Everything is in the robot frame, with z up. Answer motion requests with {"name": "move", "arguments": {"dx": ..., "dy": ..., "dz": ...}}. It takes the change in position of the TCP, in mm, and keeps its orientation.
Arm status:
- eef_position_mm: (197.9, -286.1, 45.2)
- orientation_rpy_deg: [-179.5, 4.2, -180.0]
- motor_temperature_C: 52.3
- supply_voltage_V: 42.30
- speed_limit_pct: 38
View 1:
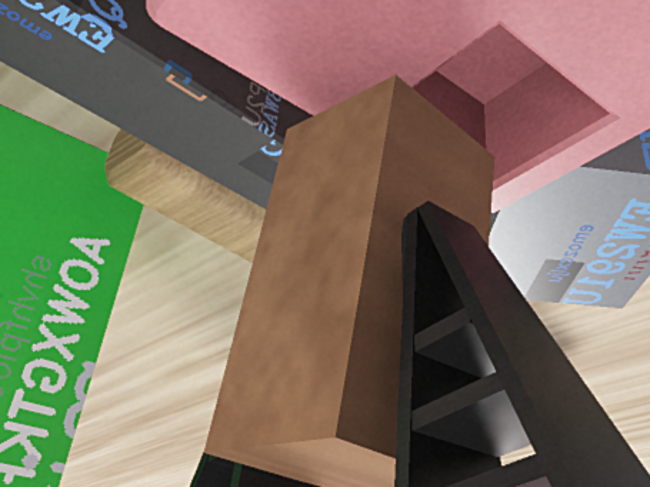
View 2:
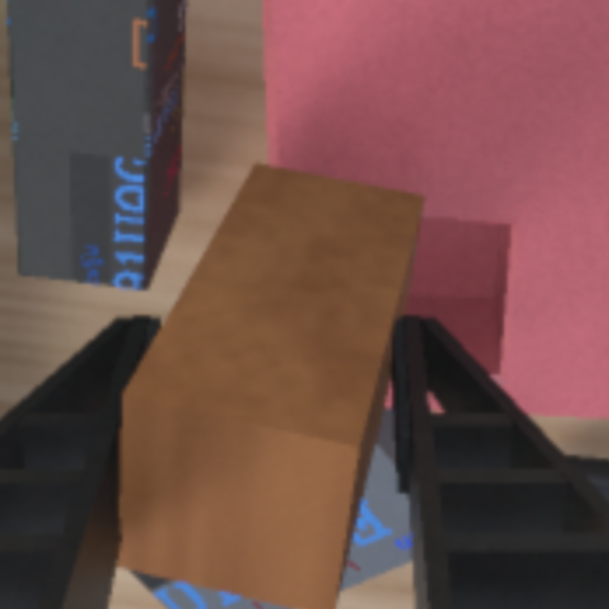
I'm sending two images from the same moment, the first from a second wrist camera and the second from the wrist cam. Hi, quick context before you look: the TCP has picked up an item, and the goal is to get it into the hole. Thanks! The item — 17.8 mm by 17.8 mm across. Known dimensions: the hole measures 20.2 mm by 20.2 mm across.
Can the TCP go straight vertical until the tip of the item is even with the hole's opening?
{"name": "move", "arguments": {"dx": 0.0, "dy": 0.0, "dz": -3.4}}
